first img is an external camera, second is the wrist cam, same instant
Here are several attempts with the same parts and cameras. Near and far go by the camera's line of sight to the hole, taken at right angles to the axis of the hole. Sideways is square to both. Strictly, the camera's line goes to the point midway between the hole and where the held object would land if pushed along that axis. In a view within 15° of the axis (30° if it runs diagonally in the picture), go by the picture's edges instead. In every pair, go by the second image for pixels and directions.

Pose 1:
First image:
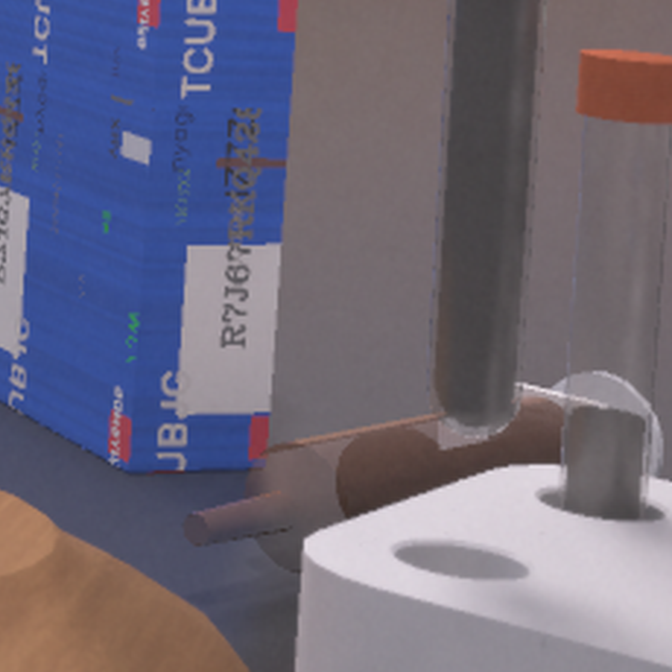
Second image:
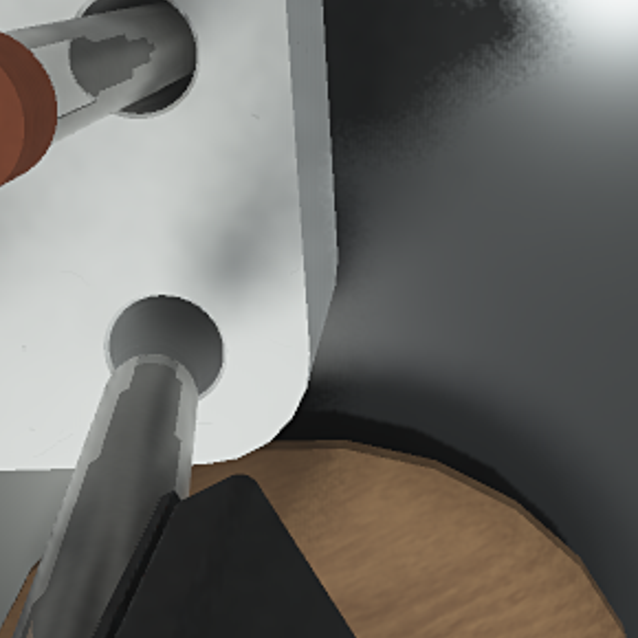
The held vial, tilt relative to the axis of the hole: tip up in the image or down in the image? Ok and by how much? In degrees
down, 5 deg

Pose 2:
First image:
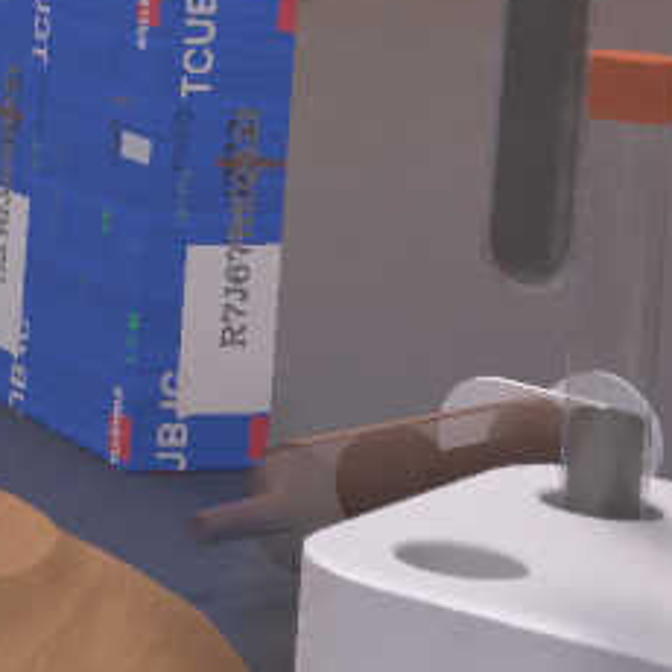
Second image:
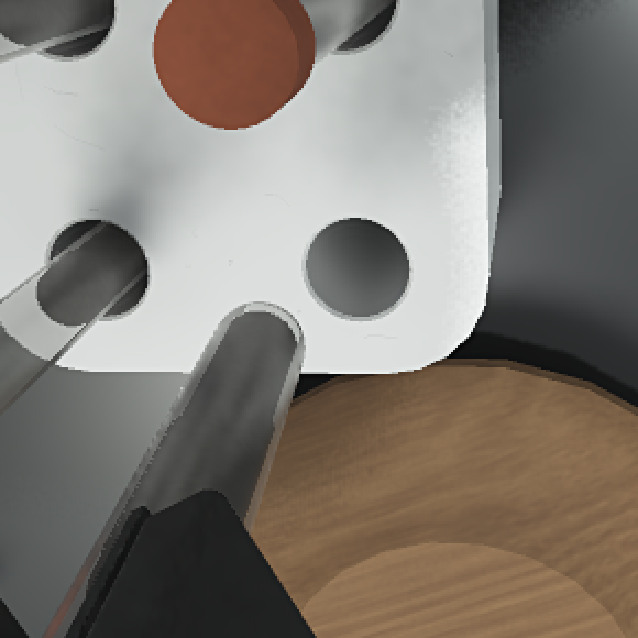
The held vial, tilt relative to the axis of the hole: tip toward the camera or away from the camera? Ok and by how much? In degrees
away, 6 deg

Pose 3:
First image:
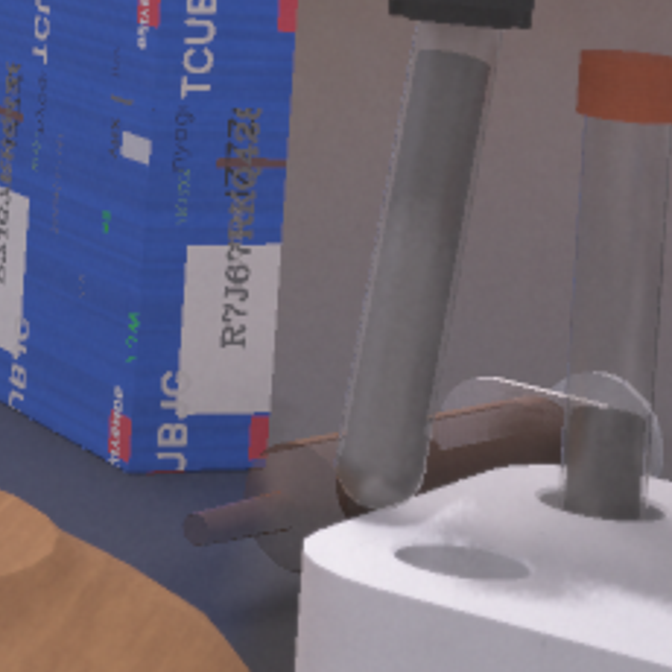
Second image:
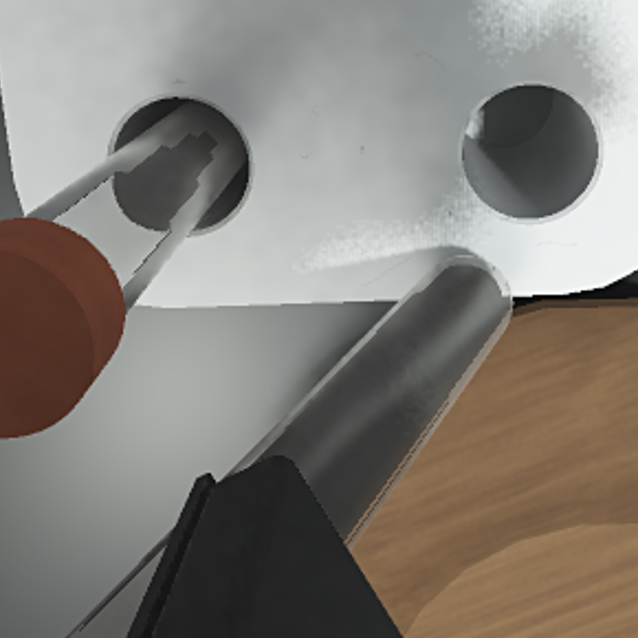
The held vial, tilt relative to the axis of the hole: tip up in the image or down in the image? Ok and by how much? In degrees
up, 3 deg

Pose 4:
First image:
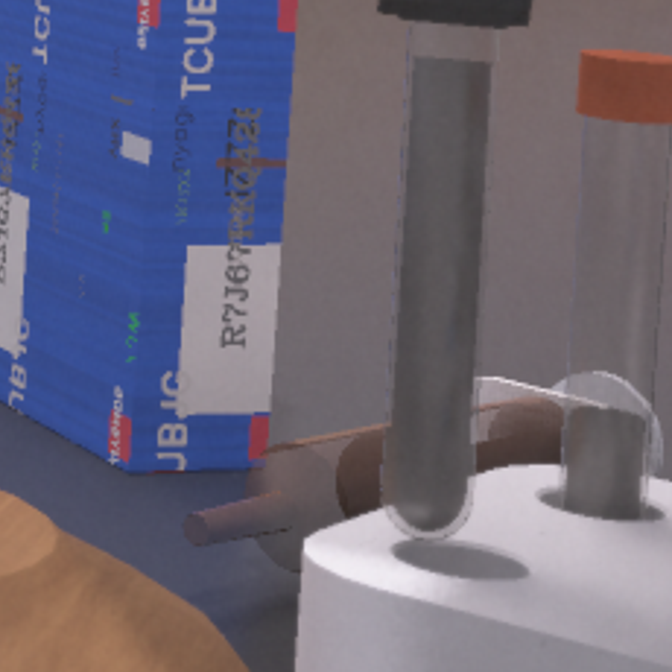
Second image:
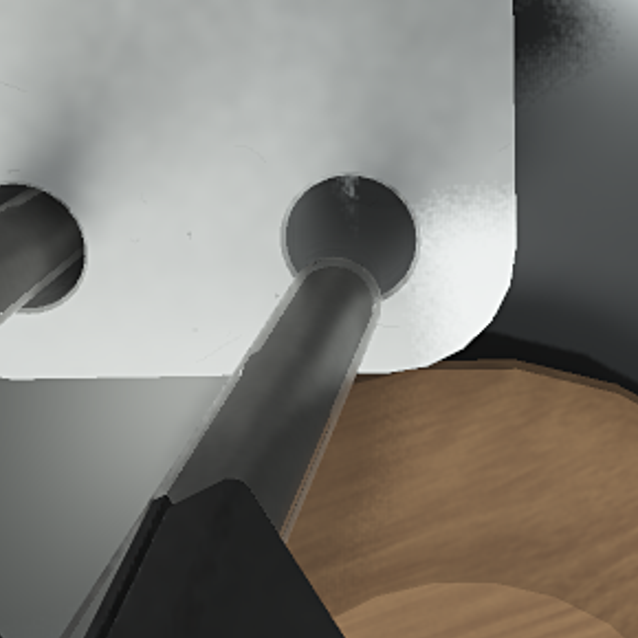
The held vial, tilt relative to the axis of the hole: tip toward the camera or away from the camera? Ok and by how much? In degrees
toward, 4 deg
